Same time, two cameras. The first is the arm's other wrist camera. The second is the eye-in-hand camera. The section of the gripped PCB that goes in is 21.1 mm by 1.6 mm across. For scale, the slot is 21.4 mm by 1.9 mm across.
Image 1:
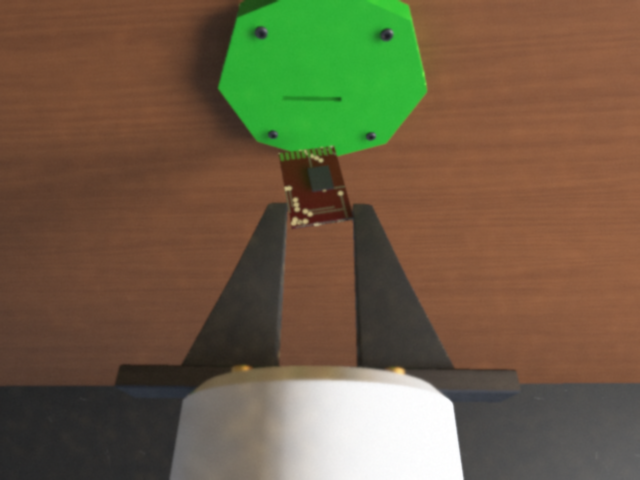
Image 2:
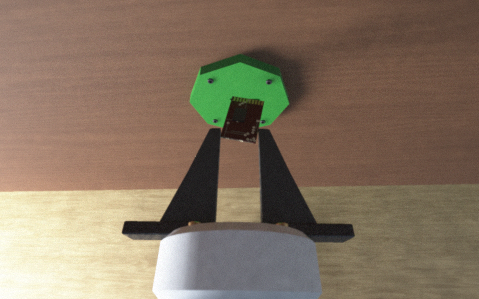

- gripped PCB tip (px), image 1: (306, 150)
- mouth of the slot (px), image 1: (311, 98)
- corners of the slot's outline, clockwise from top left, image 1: (281, 96), (341, 97), (341, 101), (282, 100)
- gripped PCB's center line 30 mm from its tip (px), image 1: (321, 216)
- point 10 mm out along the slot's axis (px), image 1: (311, 118)
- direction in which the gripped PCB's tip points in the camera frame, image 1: [-0.18, -0.85, 0.50]
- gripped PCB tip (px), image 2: (248, 99)
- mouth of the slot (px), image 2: (244, 99)
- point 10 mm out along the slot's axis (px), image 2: (244, 110)
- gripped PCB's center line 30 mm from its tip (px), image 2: (238, 136)
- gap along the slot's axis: 12.2 mm
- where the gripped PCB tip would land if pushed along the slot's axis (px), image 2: (248, 85)
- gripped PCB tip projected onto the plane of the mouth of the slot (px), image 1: (307, 126)
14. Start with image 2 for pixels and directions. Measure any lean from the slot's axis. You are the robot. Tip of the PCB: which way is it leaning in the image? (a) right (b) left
a
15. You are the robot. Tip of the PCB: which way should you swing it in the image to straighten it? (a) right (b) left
b
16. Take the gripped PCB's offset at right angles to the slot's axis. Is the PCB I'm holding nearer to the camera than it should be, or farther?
It's nearer than it should be.
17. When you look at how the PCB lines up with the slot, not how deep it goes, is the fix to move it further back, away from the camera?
Yes
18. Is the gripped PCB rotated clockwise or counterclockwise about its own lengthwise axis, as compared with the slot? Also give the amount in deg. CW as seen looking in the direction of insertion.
0 degrees
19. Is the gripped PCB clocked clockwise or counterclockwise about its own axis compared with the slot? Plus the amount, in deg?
0 degrees
